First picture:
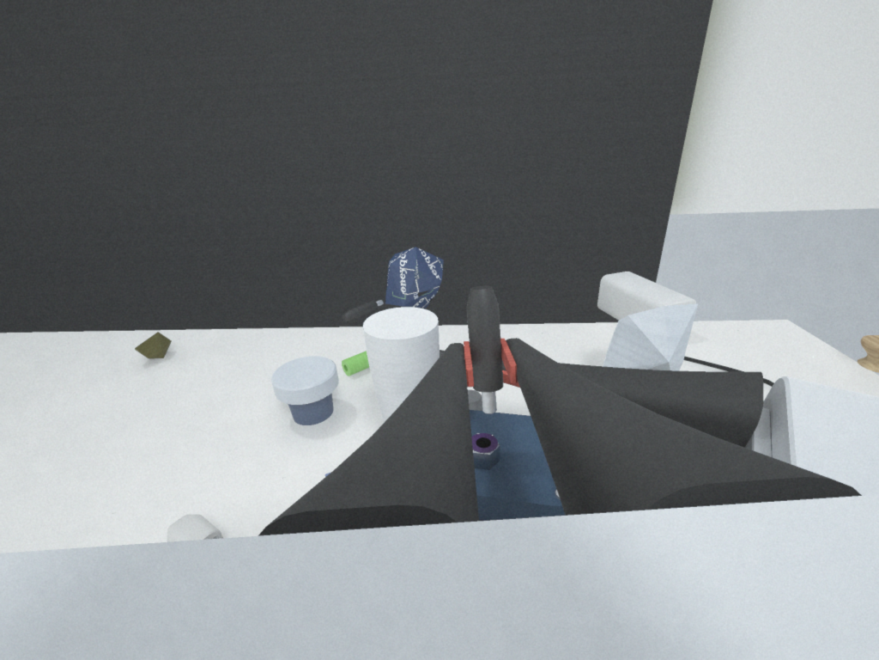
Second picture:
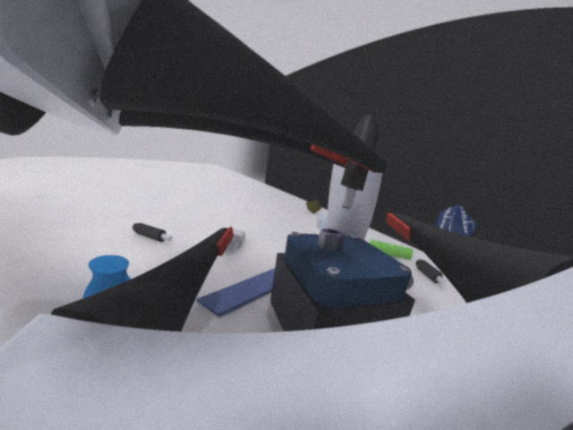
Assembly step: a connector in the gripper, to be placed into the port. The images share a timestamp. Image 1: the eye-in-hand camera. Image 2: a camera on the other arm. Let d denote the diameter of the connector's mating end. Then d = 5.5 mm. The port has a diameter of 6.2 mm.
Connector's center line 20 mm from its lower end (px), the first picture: [486, 364]

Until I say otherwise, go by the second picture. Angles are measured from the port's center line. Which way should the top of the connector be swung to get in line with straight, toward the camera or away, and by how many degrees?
Toward the camera, 10°

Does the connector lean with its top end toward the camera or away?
away
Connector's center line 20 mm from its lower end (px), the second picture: [356, 170]
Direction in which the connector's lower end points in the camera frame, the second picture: [-0.29, 0.95, 0.06]
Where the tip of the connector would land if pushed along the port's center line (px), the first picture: [489, 437]
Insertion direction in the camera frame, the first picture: [0.04, 0.89, 0.45]
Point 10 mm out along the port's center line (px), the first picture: [483, 423]
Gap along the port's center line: 13 mm
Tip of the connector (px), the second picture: [345, 208]
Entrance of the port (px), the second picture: [332, 231]
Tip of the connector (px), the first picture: [490, 412]
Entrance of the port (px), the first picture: [483, 442]

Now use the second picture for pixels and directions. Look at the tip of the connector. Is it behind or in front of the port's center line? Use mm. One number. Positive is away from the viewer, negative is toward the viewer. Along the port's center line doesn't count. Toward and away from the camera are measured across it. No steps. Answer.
0
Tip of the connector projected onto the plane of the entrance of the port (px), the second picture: [340, 233]
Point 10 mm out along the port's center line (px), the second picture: [336, 212]

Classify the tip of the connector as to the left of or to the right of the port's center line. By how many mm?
Right, 4 mm

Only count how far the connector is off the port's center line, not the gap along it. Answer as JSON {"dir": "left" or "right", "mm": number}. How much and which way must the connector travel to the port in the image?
{"dir": "left", "mm": 4}

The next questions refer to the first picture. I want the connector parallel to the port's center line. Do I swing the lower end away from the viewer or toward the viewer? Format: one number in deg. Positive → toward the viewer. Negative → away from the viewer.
-12

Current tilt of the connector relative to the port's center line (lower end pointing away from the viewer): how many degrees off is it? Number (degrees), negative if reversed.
-12
